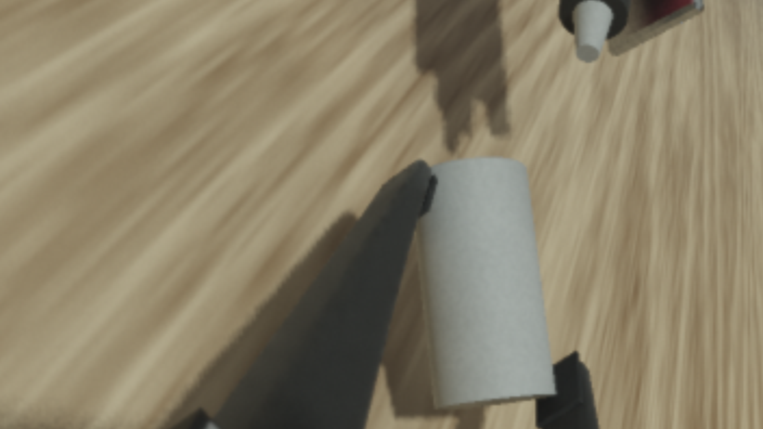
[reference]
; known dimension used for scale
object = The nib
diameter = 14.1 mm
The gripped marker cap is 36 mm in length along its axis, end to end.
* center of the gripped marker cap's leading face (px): (467, 173)
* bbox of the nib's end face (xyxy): [575, 44, 599, 62]
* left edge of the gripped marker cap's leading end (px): (409, 180)
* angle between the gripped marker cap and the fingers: 58.2°
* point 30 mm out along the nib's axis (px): (569, 183)
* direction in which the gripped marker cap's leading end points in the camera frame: [-0.13, -0.98, 0.16]
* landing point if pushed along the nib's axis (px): (496, 45)
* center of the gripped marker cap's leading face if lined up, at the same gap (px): (569, 183)
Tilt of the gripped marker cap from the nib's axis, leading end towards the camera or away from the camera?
towards
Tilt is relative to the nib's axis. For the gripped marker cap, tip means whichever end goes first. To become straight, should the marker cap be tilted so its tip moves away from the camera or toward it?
It should be tilted so its tip moves away from the camera.
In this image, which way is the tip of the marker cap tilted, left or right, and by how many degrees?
Left, 16.9 degrees
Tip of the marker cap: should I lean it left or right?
Right.
